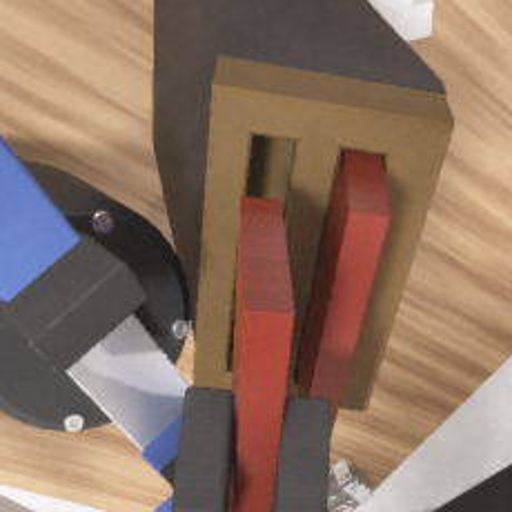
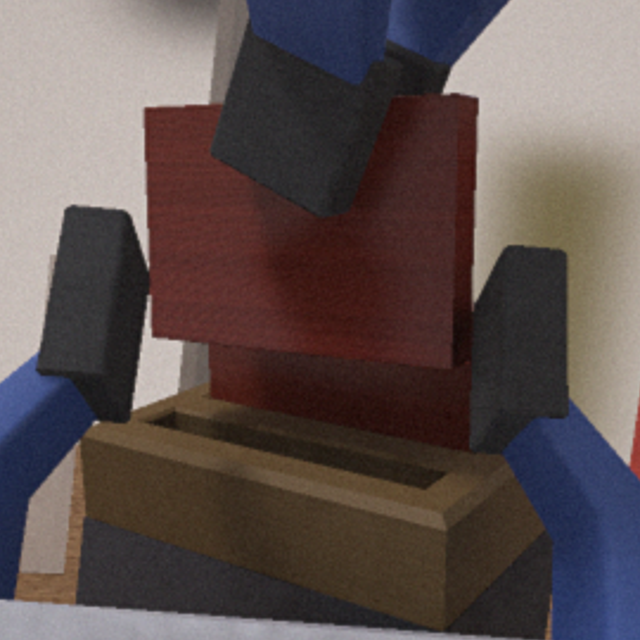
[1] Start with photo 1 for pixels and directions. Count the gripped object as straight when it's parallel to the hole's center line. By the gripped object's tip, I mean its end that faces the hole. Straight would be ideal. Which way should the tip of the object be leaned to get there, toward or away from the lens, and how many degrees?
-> Toward the lens, 2.0°

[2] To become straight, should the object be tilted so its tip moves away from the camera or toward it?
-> It should be tilted so its tip moves toward the camera.

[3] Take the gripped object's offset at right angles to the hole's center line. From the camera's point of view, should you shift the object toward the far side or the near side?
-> The near side

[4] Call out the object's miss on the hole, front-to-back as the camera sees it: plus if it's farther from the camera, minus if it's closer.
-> +3.3 mm

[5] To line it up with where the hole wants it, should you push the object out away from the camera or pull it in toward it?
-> Pull in

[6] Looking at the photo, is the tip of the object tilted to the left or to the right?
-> To the left.

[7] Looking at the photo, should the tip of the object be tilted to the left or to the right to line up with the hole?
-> To the right.

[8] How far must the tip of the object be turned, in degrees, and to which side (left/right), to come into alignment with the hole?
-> 4.3 degrees, right

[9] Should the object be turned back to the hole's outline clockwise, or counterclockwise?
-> clockwise
